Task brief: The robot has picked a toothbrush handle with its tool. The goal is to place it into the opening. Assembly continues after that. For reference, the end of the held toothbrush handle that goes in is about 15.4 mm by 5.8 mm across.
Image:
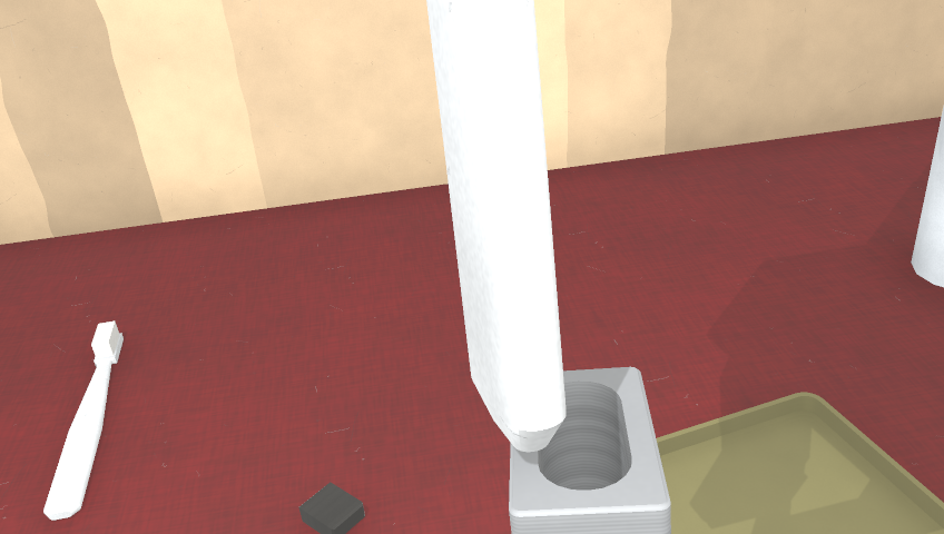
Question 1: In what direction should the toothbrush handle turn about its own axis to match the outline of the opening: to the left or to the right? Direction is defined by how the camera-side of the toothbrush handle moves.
left
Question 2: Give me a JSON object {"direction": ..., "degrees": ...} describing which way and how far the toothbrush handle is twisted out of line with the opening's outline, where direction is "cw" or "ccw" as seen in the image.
{"direction": "ccw", "degrees": 22.6}
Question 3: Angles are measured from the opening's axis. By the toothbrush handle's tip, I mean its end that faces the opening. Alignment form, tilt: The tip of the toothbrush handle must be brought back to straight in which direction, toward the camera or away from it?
The tip must be brought back 5.0° away from the camera.
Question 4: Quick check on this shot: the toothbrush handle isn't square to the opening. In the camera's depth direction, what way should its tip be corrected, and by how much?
Away from the camera, 5.0°
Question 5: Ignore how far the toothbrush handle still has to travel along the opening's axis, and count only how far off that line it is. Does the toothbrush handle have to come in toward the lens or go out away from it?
out
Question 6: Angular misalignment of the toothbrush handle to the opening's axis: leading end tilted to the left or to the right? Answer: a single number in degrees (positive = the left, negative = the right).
-0.1
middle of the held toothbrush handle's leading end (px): (519, 428)
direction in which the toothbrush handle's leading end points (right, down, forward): [0.11, 0.94, 0.33]
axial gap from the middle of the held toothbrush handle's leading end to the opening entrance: 2.3 mm
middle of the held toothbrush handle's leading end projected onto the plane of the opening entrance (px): (521, 447)
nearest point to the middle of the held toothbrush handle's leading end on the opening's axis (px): (580, 412)
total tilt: 5.0 degrees
